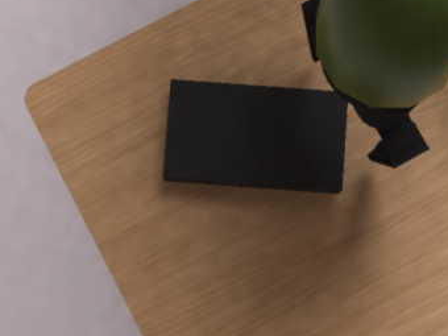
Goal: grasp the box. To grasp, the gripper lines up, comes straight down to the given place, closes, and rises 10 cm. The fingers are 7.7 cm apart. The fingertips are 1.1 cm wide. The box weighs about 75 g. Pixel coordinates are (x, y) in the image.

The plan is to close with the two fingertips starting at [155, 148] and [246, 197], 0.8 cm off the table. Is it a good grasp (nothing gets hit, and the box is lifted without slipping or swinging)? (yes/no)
no
